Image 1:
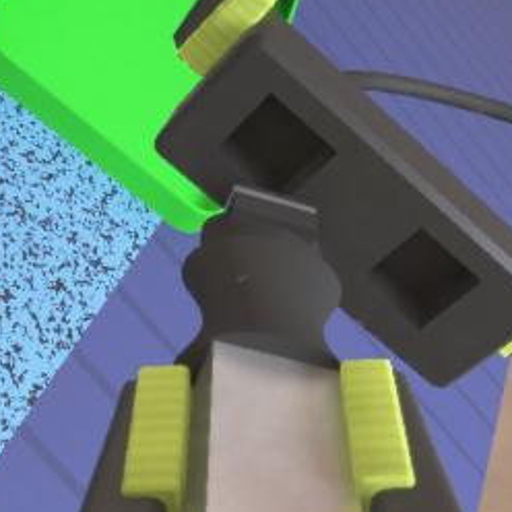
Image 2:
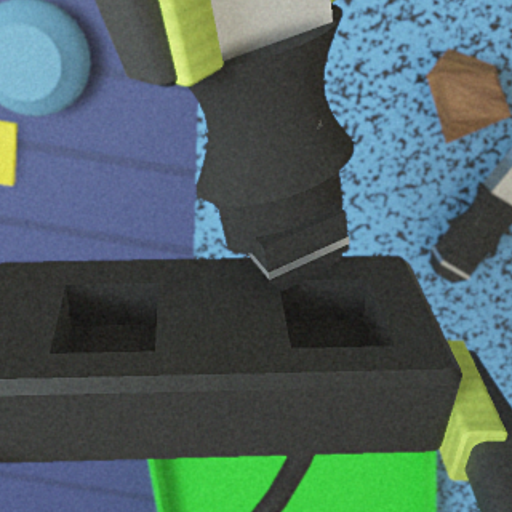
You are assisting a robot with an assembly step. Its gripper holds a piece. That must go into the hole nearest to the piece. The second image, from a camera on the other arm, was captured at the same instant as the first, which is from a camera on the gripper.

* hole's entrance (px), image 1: (274, 152)
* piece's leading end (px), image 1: (260, 210)
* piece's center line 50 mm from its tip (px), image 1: (267, 443)
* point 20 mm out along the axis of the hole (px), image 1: (256, 207)
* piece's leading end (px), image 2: (292, 265)
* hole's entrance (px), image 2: (332, 311)
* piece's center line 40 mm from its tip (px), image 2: (254, 35)
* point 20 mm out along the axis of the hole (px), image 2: (347, 202)
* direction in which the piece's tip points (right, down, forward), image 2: [0.20, 0.82, 0.54]
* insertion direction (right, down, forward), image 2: [0.00, 0.85, 0.53]
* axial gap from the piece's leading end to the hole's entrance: 2 mm
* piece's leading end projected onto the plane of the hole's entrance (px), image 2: (291, 274)
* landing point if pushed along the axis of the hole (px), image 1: (261, 205)
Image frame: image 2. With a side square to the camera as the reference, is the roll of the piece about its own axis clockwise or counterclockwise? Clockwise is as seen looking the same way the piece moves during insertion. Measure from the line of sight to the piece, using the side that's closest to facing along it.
counterclockwise
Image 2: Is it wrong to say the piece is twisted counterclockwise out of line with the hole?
No
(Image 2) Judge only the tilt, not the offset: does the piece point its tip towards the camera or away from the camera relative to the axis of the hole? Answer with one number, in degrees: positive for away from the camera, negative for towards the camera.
+4
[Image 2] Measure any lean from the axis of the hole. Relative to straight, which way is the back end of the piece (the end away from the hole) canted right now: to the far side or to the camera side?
Camera side
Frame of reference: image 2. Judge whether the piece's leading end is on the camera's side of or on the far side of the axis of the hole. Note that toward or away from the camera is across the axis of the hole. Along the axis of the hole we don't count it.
far side
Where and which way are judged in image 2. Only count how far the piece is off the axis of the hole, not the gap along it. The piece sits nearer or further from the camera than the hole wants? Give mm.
Further, 8 mm.
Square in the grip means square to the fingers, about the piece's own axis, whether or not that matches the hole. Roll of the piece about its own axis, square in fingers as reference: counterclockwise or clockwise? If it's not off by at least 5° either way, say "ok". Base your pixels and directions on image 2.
clockwise
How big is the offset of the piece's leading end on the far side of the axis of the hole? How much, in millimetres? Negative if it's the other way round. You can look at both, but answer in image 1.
+10
